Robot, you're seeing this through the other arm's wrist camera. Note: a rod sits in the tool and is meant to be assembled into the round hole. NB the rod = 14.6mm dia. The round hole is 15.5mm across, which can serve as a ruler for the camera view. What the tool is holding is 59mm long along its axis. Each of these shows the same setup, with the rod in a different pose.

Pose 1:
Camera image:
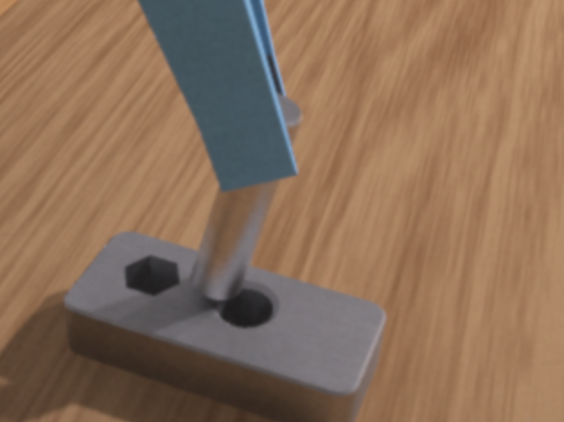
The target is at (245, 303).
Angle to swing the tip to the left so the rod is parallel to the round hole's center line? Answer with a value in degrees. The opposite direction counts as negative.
-13

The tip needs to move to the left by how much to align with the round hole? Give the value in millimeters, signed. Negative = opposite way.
-8

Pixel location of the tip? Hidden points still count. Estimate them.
(215, 283)

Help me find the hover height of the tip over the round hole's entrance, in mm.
2

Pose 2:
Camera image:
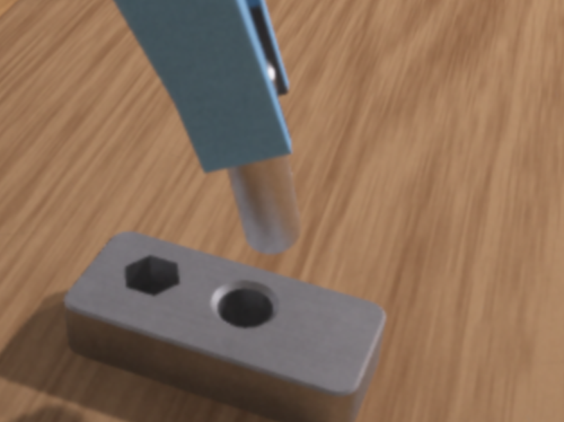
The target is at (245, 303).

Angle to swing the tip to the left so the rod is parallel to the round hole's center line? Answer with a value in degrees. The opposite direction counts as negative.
10

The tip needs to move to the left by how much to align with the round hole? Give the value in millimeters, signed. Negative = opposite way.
6

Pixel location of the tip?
(273, 231)

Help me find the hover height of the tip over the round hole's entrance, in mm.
28

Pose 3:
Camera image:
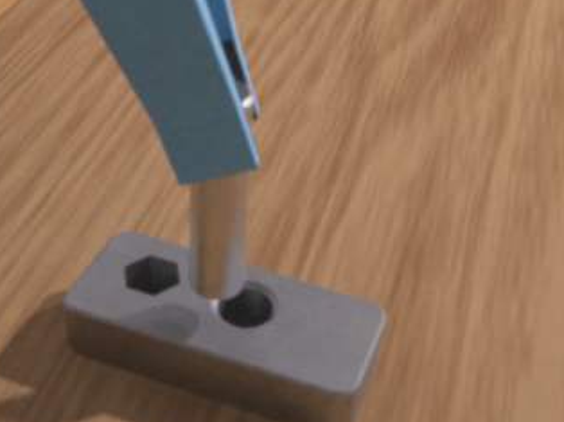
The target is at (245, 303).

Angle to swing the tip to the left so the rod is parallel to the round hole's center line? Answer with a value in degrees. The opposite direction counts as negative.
0

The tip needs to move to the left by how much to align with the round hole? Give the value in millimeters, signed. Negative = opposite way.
-8

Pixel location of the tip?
(216, 283)

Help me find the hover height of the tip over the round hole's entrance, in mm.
10

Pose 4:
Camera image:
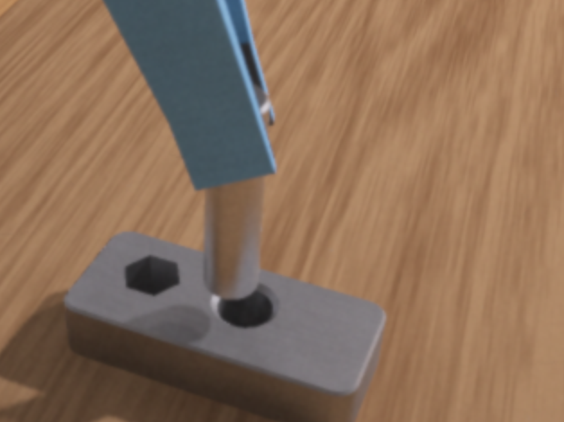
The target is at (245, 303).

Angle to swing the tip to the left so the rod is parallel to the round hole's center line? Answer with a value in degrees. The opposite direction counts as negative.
0

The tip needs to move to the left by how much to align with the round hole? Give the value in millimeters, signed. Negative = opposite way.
-4

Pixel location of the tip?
(230, 281)

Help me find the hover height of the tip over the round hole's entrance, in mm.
10

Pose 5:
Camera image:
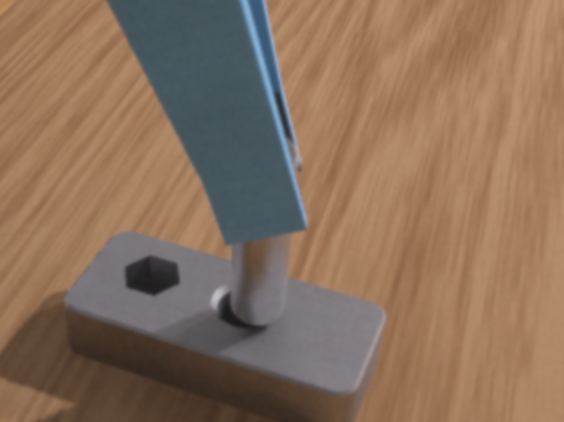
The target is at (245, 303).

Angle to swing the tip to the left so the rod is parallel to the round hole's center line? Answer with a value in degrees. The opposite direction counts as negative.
0

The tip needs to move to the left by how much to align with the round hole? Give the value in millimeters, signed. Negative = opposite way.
3

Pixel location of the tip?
(257, 303)

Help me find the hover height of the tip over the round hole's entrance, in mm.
3

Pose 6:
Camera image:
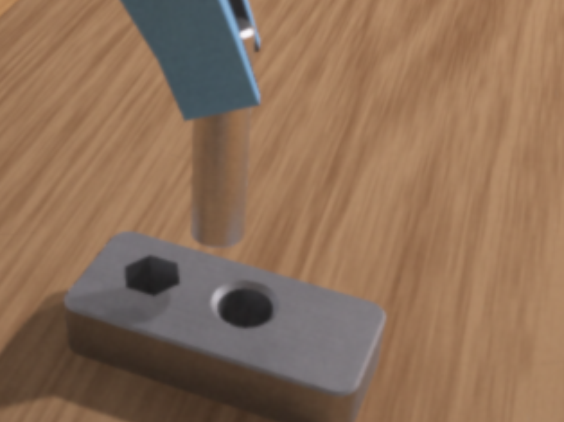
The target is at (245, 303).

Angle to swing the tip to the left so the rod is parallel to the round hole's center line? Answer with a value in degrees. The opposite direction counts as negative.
0

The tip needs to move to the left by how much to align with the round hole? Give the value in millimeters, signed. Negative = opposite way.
-8

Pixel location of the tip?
(217, 235)

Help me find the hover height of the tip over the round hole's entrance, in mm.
17

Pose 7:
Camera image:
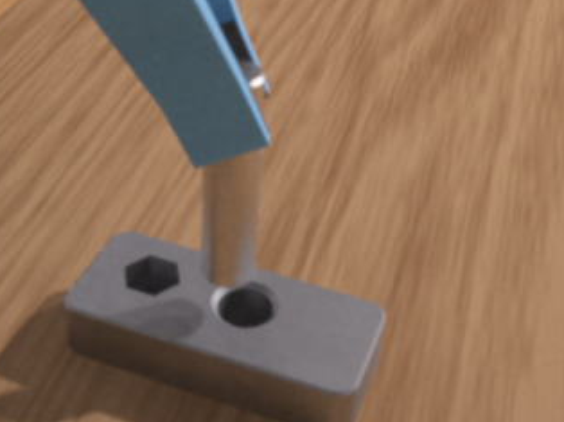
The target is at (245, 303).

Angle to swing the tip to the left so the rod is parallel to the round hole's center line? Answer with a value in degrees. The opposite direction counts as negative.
0

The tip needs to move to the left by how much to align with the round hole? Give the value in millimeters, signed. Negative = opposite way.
-5

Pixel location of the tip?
(228, 272)

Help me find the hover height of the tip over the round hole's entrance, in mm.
11

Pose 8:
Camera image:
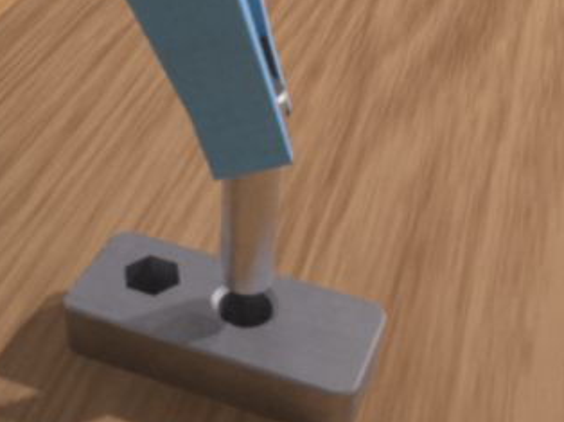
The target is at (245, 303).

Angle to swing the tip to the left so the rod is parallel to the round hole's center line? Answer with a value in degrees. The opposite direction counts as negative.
0

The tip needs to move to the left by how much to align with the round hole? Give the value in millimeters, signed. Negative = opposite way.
0

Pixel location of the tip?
(246, 277)

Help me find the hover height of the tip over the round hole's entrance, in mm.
9
